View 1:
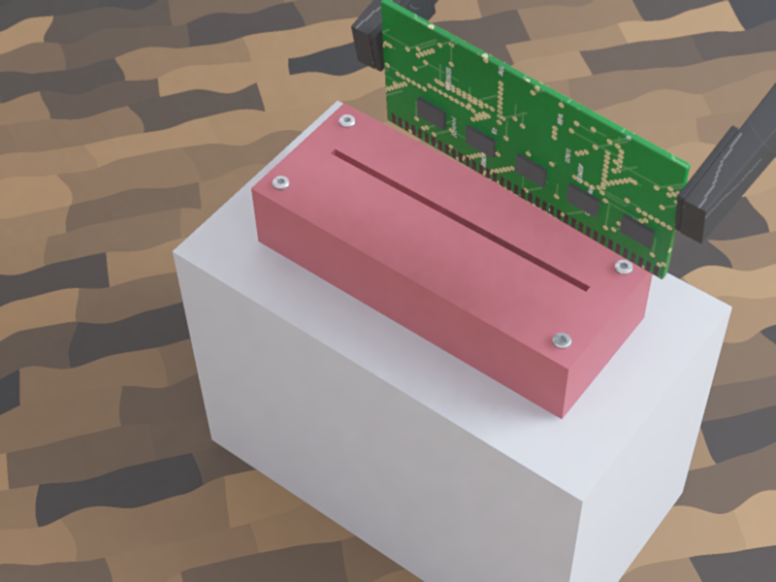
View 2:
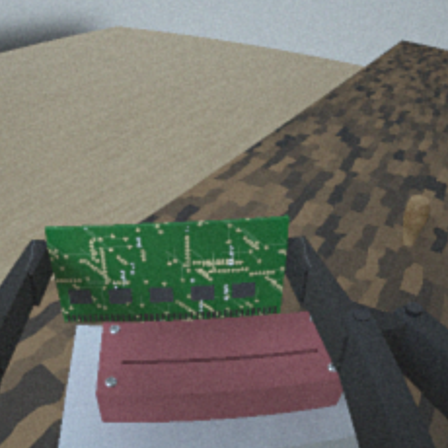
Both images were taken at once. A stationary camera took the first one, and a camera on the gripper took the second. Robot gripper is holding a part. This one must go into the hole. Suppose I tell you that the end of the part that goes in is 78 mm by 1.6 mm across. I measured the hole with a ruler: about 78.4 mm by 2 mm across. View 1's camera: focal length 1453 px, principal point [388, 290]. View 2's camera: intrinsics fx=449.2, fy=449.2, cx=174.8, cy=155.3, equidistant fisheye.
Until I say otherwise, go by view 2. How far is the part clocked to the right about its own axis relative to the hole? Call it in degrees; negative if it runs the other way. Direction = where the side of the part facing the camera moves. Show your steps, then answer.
Across its leading end, its midline runs from [69, 321] to [274, 312]
Matched to the hole, that would run from [69, 322] to [274, 311]
So it's rolled about 1° to the left
=> -1
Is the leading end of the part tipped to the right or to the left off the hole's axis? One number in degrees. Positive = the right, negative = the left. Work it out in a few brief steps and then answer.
Leading end at [172, 319]
30 mm back along its center line: [167, 250]
If it were straight, that would be at [171, 255]
The difference has a component of 4.7 px to the left
At about 3.12 px/mm, that's 4.7 / 3.12 = 1.5 mm
Its top leans asin(1.5 / 30) = 3° that way, so its leading end points to the right
=> 3
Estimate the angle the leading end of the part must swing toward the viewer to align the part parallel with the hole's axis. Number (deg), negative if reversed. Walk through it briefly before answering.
If it were straight, the part would be seen about 43° from end-on
It's seen about 48° from end-on
Its top leans 48 - 43 = 5° away from the viewer, so its leading end points toward the viewer
=> -5
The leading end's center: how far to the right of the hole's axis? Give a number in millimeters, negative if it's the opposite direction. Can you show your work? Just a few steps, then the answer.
Leading end at [172, 319], hole at [222, 359]
Gap along the axis ≈ 22.4 mm
Pushed straight in, it lands at [172, 358]
Its miss has a component of 50.6 px to the left
Scale that way ≈ 2.57 px/mm
Offset = 50.6 / 2.57 = 19.7 mm
=> -19.7
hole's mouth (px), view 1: [455, 217]
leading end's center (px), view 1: [521, 195]
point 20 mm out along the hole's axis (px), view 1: [456, 161]
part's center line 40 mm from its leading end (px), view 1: [528, 79]
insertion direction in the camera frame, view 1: [0.02, 0.62, 0.78]
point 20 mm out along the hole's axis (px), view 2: [226, 325]
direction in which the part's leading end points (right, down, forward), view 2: [0.04, 0.93, 0.36]
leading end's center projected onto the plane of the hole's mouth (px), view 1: [516, 257]
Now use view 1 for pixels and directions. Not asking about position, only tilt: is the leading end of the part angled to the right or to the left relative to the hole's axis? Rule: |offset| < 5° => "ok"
ok
